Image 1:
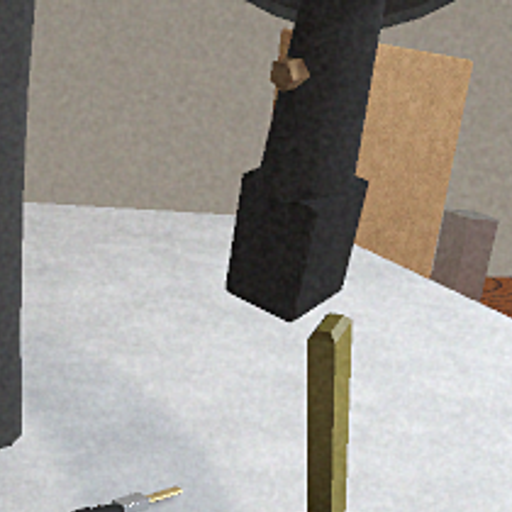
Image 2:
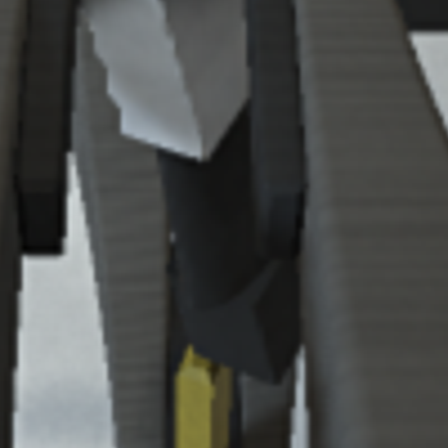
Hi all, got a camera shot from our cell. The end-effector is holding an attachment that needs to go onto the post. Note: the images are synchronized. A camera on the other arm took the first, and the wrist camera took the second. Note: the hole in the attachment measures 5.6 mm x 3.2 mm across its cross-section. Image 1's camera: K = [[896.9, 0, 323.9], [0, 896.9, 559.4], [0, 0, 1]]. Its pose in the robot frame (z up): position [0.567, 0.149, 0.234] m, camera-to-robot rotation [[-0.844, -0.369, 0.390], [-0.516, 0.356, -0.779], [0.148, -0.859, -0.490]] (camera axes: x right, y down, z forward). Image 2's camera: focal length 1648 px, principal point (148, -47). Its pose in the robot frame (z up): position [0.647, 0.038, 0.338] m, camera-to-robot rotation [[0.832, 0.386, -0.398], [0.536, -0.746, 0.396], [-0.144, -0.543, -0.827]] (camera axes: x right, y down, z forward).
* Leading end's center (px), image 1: (284, 291)
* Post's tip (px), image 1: (330, 322)
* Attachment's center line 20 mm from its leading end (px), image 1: (329, 71)
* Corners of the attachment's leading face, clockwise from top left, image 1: (222, 291), (278, 260), (343, 291), (291, 325)
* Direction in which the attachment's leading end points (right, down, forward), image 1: [-0.22, 0.71, 0.67]
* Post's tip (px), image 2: (206, 347)
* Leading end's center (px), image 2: (264, 320)
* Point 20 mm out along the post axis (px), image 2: (212, 195)
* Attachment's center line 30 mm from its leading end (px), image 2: (193, 64)
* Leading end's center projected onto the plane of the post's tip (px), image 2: (262, 344)
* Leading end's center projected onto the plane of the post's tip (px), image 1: (285, 323)
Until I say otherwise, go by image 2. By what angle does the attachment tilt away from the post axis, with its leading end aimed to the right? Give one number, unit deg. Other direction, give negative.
12
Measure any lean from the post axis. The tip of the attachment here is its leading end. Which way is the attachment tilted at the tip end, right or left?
Right
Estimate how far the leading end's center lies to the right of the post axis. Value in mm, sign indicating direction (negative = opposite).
4.5
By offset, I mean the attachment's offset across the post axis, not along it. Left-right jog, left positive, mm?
4.5 mm
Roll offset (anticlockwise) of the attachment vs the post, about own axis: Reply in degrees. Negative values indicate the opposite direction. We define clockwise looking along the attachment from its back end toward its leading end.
-10
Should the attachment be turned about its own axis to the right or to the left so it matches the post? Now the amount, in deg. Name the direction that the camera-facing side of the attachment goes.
Right, 10°
